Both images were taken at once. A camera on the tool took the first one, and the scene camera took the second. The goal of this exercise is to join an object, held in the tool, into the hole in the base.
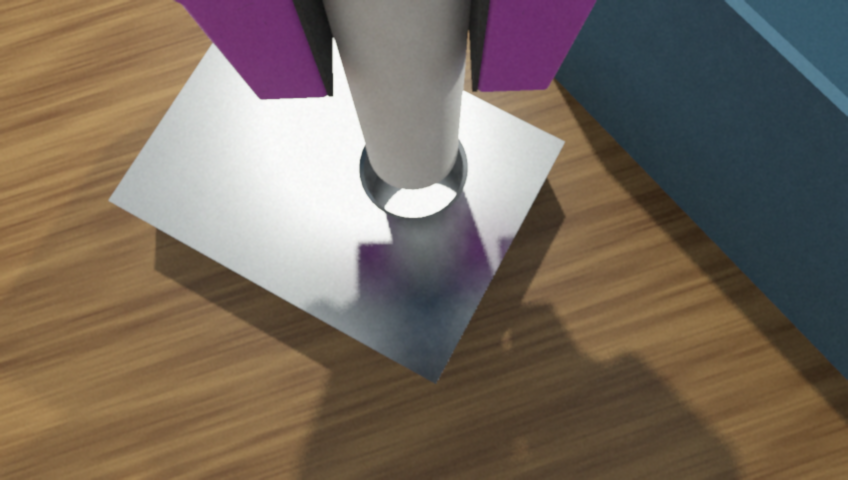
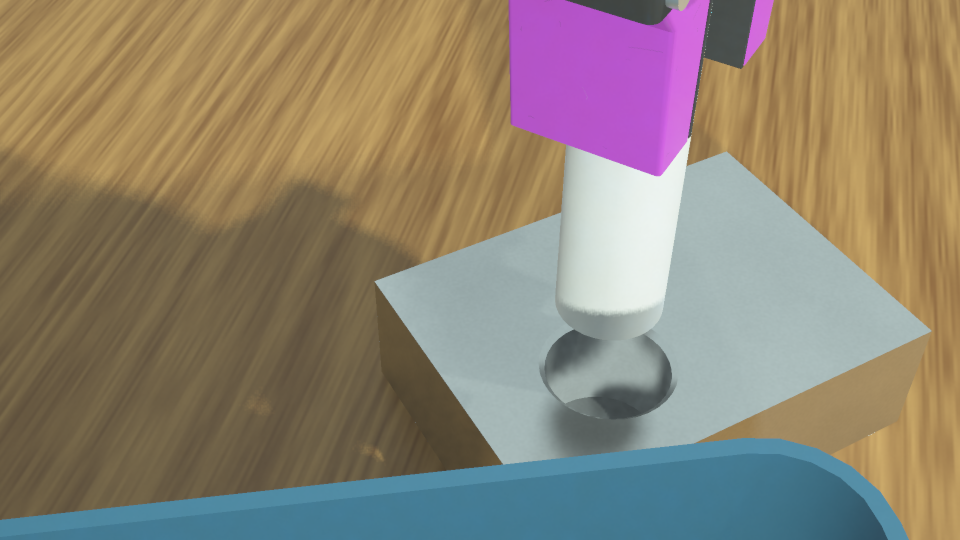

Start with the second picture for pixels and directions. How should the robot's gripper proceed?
It's lined up and straight, so slide it straight in.
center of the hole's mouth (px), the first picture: (413,167)
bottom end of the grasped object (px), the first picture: (412,146)
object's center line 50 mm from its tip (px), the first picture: (400,19)
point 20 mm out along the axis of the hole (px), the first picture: (409,136)
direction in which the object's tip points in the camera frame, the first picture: [0.02, 0.22, 0.98]
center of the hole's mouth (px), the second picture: (608,365)
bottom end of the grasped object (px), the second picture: (608,300)
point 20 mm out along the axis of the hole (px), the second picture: (617,288)
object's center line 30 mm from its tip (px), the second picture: (624,168)
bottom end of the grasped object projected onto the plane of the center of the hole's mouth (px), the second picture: (601,364)
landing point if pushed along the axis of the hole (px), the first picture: (415,171)
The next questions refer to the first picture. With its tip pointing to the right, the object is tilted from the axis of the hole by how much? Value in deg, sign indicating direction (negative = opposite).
0
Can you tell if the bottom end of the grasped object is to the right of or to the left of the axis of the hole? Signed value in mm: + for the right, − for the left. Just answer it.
0
